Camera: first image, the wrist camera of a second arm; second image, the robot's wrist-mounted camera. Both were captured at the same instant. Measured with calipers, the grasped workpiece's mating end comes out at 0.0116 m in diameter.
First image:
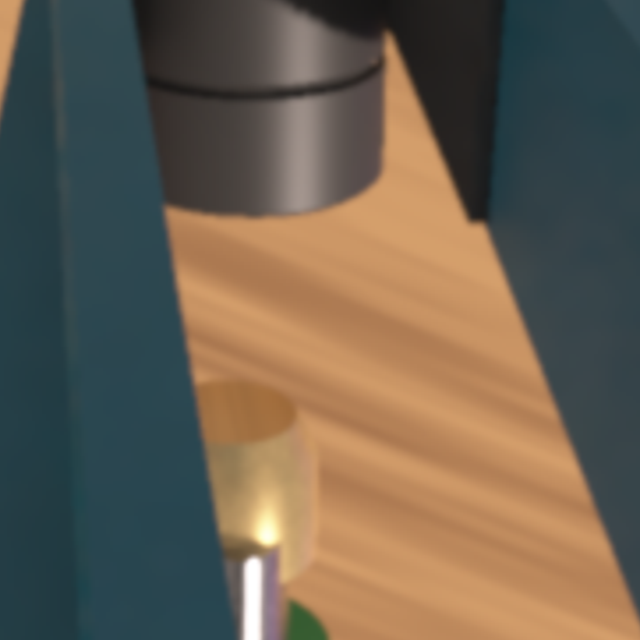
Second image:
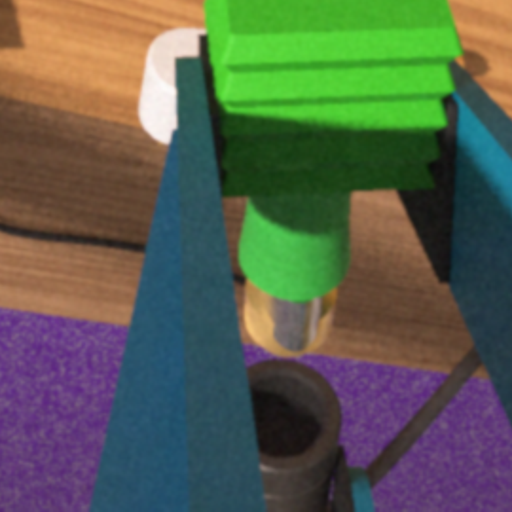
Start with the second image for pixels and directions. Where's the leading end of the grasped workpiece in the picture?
(287, 328)
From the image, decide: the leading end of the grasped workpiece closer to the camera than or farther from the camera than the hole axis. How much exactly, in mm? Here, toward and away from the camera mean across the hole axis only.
2.3 mm farther
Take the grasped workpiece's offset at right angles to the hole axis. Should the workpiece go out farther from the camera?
No
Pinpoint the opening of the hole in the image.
(280, 412)
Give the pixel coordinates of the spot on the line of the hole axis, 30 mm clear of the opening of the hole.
(291, 290)
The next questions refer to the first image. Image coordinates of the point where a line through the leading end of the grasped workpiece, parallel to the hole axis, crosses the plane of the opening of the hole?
(233, 152)
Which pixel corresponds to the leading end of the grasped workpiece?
(230, 410)
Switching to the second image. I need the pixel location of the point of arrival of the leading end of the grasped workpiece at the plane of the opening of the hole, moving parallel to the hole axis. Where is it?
(281, 397)
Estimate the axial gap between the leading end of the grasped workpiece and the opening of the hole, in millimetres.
17.9
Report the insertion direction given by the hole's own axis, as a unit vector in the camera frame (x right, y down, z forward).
[-0.02, 0.73, 0.68]
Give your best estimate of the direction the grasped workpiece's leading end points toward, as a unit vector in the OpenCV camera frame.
[-0.02, 0.73, 0.68]
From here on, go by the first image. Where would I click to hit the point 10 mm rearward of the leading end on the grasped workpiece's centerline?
(229, 549)
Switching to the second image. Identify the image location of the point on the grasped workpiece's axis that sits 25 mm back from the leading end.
(298, 210)
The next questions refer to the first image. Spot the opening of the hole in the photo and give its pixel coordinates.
(242, 165)
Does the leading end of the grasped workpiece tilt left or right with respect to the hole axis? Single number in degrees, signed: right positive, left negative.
0
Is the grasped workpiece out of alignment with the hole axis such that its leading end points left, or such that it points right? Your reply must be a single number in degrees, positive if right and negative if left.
0
